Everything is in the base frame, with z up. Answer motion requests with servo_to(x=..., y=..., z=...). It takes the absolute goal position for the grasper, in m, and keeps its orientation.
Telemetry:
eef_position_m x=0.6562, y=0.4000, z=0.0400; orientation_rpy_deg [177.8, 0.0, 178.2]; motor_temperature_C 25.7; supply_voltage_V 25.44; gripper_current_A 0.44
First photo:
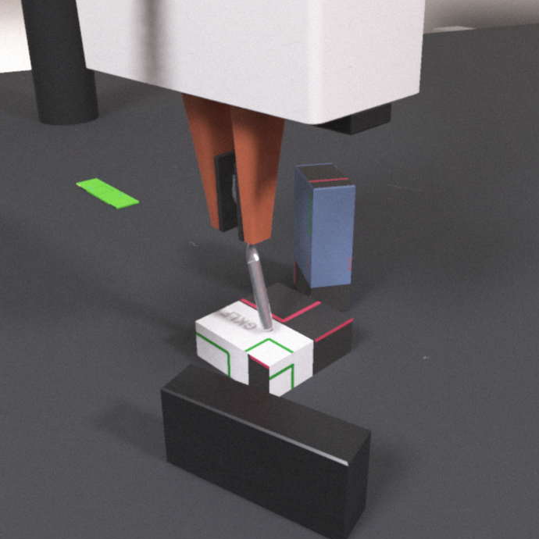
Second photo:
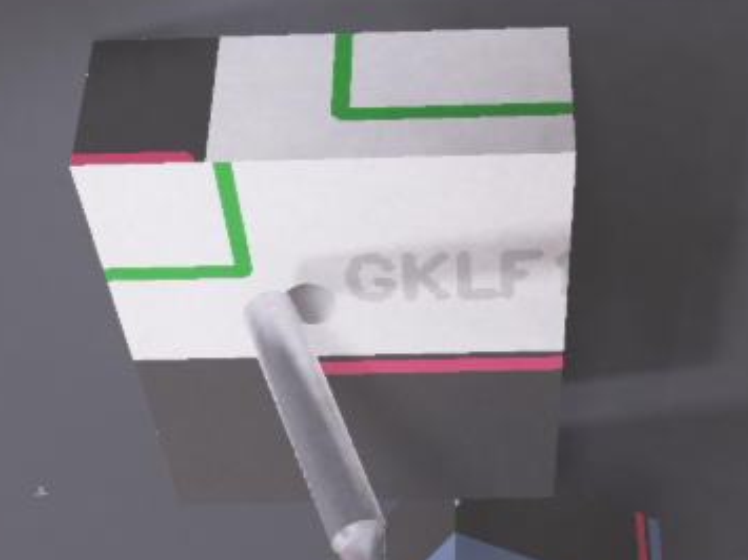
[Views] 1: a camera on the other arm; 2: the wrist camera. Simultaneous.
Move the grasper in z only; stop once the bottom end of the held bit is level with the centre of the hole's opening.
servo_to(x=0.6562, y=0.4000, z=0.0371)
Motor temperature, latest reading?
25.7 C
